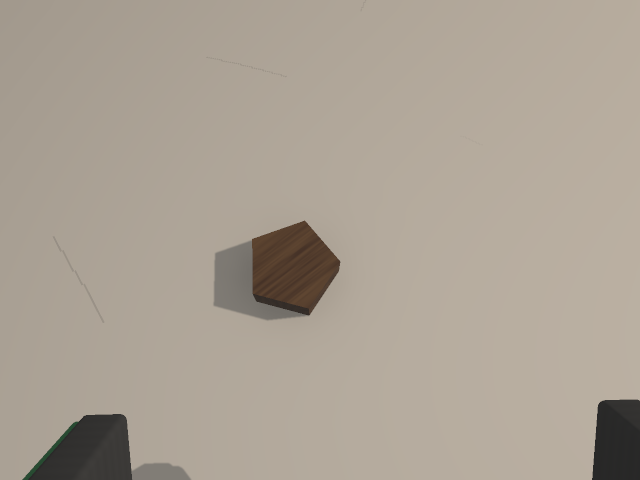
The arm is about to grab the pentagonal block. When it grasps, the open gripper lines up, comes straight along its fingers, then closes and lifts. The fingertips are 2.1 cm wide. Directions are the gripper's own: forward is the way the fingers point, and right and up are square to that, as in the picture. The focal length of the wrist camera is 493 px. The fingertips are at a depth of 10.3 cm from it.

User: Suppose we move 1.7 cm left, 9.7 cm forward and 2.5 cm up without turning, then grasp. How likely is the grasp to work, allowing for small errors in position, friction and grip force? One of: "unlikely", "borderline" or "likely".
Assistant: likely
